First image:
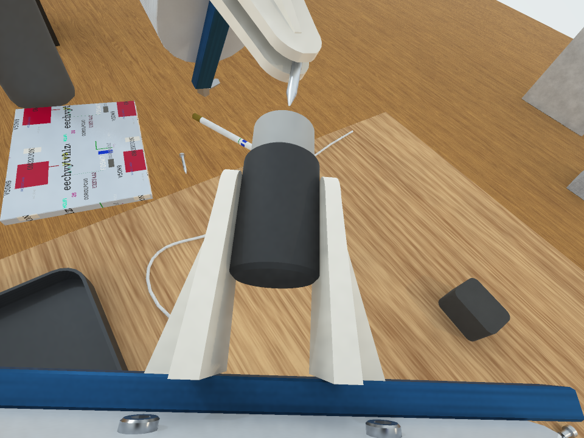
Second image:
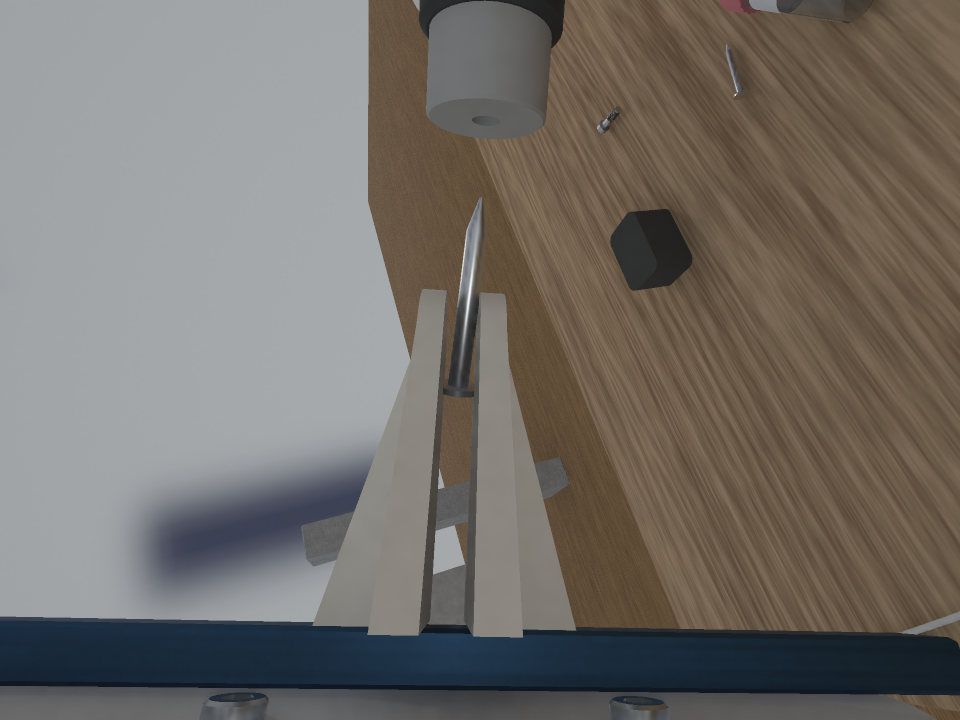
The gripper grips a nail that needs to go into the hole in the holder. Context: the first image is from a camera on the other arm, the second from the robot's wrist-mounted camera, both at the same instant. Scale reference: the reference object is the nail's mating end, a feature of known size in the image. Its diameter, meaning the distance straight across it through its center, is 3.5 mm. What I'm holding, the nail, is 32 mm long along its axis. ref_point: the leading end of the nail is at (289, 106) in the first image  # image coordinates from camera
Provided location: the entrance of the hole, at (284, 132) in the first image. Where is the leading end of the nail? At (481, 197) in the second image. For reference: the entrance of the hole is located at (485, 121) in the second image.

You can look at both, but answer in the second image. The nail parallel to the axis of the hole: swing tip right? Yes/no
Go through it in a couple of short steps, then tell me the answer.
Tip at (481, 197)
30 mm back along its center line: (458, 381)
If it were straight, that would be at (471, 385)
The difference has a component of 13.0 px left
At about 5.99 px/mm, that's 13.0 / 5.99 = 2.2 mm
Its tail end leans asin(2.2 / 30) = 4° that way, so its tip points right
So: No
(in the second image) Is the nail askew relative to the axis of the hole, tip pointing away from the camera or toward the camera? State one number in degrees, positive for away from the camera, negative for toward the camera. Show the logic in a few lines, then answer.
If it were straight, the nail would be seen about 80° from end-on
It's seen about 84° from end-on
Its tail end leans 84 - 80 = 4° away from the camera, so its tip points toward the camera
So: -4
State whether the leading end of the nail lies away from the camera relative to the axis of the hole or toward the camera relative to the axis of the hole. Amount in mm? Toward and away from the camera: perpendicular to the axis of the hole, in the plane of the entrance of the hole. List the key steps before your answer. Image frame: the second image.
The second image: tip at (481, 197), hole at (485, 121)
The first image: tip at (289, 106), hole at (284, 132)
Let g be the gap along the axis, d the offset away from the second image's camera, and s the offset to the right in the second image
s ≈ 0.0 mm
In the second image it looks 10.7 mm out along the axis: 0.95 g + 0.31 d = 10.7
In the first image it looks 0.9 mm across the axis (right is positive): 0.92 d - 0.4 s = 0.9
Solving: g = 10.9 mm, d = 1.0 mm
So: 1.0 mm away
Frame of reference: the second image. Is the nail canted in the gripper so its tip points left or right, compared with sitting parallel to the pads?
Right
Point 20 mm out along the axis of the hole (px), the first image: (287, 84)
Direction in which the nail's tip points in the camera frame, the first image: [-0.13, 0.91, -0.40]
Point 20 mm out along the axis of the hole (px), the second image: (478, 255)
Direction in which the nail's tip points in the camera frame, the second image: [0.13, -0.97, -0.21]
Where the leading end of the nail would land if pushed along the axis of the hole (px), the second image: (485, 123)
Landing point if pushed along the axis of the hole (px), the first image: (287, 133)
